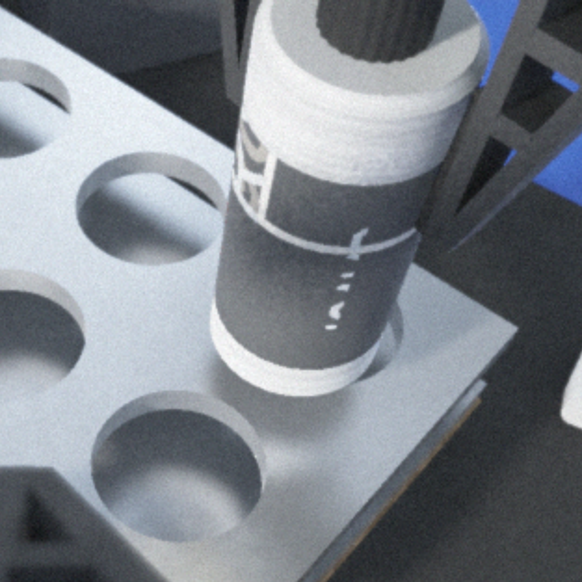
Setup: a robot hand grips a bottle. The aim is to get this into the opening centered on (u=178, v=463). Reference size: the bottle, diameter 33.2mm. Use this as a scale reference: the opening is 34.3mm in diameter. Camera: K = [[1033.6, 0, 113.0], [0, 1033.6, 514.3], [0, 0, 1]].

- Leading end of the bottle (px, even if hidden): [292, 332]
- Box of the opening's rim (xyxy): [90, 390, 266, 542]
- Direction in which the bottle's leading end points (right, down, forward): [-0.01, 0.46, 0.89]
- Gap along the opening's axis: 0.8 cm
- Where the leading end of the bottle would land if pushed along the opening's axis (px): [286, 357]
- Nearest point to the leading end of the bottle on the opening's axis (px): [181, 441]
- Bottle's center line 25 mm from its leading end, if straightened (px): [315, 245]
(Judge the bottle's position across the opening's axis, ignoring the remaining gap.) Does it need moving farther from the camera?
No.
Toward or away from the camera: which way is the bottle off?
Away from the camera
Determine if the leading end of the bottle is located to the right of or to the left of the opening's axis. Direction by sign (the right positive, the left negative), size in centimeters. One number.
1.7
